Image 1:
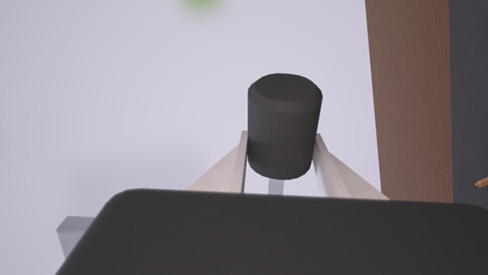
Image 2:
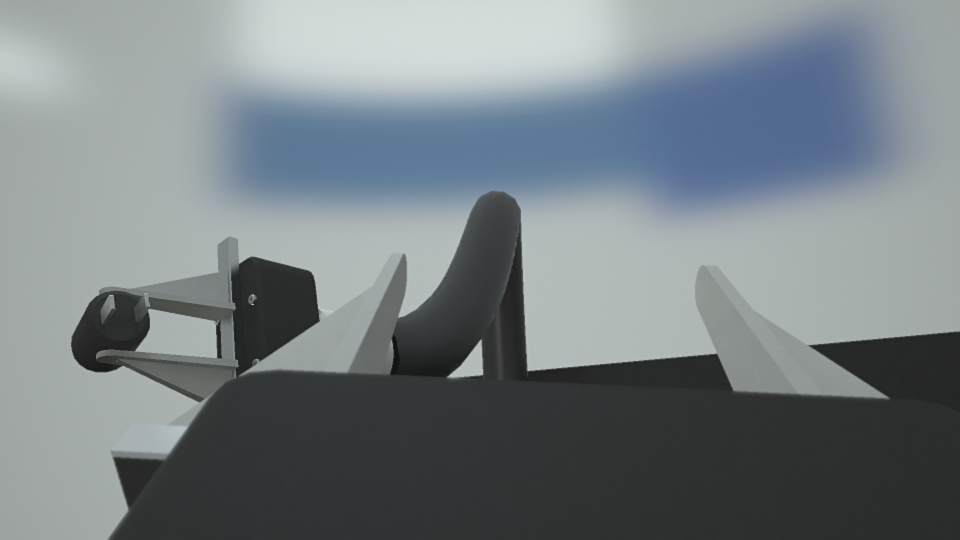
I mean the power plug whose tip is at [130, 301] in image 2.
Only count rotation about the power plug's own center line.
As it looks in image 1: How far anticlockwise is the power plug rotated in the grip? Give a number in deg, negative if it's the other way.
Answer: -8.1
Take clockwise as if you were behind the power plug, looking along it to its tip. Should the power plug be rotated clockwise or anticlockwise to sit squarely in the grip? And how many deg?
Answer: 8.1 degrees anticlockwise
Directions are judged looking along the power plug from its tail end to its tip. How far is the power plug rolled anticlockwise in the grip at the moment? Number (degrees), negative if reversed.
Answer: -8.1
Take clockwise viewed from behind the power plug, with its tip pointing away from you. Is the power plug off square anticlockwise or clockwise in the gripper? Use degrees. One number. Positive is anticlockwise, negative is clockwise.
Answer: -8.1
